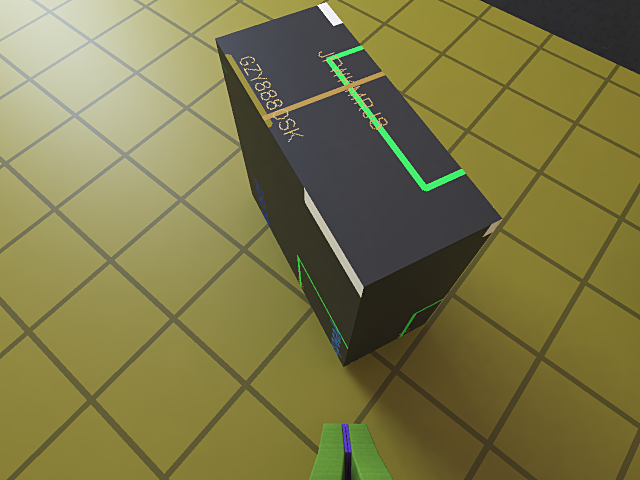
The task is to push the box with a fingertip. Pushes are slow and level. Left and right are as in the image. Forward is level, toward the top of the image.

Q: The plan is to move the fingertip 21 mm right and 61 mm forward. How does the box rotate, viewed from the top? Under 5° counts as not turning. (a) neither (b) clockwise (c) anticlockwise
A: c

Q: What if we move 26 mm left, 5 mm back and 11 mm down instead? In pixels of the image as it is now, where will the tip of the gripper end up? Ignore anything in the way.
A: (275, 459)

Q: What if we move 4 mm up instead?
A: (345, 441)

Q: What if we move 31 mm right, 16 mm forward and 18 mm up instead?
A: (436, 388)
